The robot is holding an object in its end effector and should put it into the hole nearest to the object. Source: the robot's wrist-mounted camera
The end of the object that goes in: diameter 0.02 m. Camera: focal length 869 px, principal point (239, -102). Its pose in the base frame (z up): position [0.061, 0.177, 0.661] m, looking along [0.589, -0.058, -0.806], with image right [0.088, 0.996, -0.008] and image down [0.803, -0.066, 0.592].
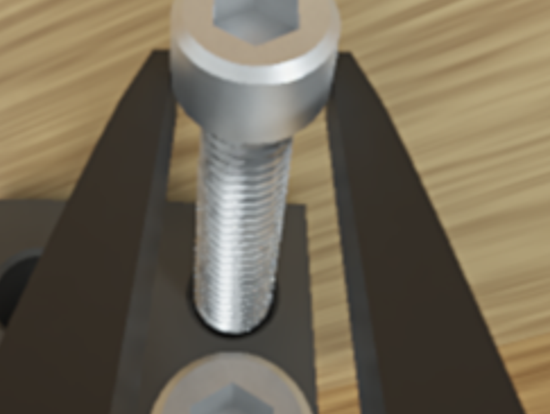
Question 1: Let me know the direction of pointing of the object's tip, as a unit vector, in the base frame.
[0.99, -0.13, -0.05]
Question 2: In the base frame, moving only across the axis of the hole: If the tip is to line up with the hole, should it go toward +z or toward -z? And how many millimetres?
-z, 1 mm
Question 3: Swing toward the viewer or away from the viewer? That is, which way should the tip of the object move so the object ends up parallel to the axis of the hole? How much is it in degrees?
toward, 2.9°
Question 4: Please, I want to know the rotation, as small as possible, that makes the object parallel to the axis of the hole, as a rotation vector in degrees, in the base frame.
[0, -3, 2]
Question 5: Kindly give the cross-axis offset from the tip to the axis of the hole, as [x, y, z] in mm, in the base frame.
[0.0, -0.1, -0.9]
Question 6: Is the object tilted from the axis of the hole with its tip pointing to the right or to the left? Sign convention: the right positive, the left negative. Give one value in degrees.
-1.6
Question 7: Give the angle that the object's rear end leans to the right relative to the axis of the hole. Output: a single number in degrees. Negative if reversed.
1.6
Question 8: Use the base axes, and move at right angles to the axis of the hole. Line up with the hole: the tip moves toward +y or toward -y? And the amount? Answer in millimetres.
0 mm
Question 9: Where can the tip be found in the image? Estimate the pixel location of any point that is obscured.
(233, 295)
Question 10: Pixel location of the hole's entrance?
(232, 293)
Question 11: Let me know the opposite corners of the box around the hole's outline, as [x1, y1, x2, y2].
[191, 255, 274, 334]
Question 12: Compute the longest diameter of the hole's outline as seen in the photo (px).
82 px
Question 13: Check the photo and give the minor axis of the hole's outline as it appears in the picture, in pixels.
79 px
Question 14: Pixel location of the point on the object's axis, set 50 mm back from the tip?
(242, 186)
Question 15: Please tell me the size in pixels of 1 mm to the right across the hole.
3.8
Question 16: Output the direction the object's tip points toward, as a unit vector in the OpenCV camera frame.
[-0.04, 0.77, 0.63]
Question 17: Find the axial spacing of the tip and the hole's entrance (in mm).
1 mm
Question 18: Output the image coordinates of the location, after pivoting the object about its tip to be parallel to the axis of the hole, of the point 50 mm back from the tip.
(236, 176)
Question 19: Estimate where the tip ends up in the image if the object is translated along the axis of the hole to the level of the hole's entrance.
(233, 296)
